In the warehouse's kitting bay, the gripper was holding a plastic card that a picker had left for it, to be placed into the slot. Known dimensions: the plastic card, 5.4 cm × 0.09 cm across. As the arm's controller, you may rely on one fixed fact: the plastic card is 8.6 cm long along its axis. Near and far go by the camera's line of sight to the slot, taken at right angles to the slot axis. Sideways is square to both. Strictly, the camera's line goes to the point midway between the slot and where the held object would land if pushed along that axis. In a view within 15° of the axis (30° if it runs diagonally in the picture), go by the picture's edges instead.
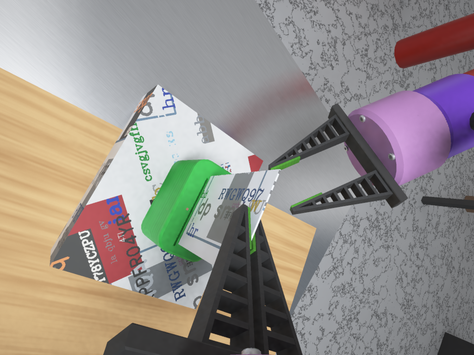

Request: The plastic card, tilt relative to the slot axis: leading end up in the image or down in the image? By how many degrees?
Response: down, 2 degrees
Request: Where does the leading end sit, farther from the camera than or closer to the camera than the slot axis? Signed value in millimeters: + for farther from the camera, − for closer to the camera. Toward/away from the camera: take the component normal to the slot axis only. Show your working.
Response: Leading end at (195, 209), slot at (191, 211)
Gap along the axis ≈ 3.0 mm
Pushed straight in, it lands at (193, 208)
Its miss has a component of 1.3 px farther from the camera
Scale that way ≈ 1.25 px/mm
Offset = 1.3 / 1.25 = 1.0 mm
So: 1.0
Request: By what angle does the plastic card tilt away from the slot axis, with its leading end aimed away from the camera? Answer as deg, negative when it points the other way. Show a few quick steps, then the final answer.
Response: If it were straight, the plastic card would be seen about 25° from end-on
It's seen about 20° from end-on
Its rear end leans 25 - 20 = 5° closer to the camera, so its leading end points farther from the camera
So: 5
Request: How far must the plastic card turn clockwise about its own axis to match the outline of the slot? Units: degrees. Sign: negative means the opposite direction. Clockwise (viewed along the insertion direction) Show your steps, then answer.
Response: Across its leading end, its midline runs from (179, 242) to (210, 178)
Matched to the slot, that would run from (179, 242) to (210, 178)
So it's rolled about 0°
So: 0
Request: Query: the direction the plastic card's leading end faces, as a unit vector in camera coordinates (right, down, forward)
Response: [-0.47, 0.03, 0.88]
